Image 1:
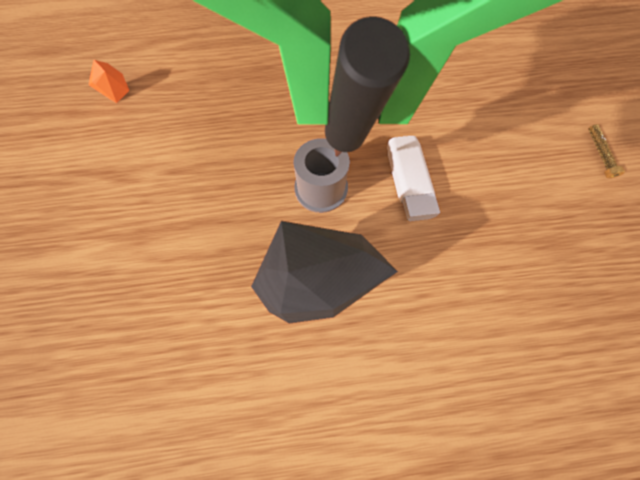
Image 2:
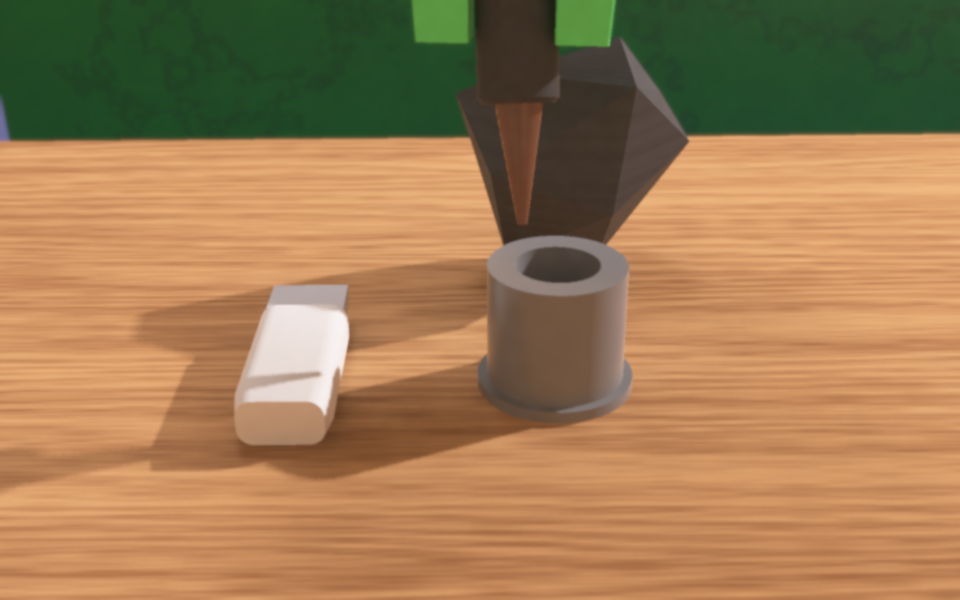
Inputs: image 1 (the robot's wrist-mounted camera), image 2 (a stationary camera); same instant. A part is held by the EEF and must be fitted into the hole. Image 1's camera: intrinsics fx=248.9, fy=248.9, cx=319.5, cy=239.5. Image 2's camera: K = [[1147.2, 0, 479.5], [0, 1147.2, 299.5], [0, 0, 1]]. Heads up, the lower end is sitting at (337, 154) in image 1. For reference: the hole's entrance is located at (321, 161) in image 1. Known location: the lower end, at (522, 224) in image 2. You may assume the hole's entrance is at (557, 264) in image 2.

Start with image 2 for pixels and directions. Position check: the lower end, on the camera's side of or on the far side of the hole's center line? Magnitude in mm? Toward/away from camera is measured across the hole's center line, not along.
Far side, 2 mm

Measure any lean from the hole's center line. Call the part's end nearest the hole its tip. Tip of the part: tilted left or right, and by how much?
Right by 3°

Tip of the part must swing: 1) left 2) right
1

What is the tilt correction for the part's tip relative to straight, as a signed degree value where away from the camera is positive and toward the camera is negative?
+18°

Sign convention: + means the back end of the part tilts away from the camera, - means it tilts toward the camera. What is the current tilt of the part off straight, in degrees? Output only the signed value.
+18

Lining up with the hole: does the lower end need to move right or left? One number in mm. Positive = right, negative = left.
7

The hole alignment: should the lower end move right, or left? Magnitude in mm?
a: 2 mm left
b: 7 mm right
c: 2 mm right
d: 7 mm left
b
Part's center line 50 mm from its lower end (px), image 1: (361, 89)
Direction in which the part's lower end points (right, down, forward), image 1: [-0.06, 0.02, 1.00]
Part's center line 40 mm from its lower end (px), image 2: (516, 16)
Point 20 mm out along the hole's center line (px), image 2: (560, 169)
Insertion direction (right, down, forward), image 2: [0.00, 0.89, 0.45]
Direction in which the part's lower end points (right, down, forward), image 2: [0.03, 0.99, 0.16]
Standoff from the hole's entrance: 7 mm
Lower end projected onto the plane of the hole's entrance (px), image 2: (521, 258)
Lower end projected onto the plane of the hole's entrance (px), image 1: (336, 164)

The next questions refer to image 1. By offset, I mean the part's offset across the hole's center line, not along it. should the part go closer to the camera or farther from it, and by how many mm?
farther from the camera, 1 mm

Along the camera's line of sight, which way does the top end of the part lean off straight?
Toward the camera

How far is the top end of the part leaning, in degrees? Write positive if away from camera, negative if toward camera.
-17°
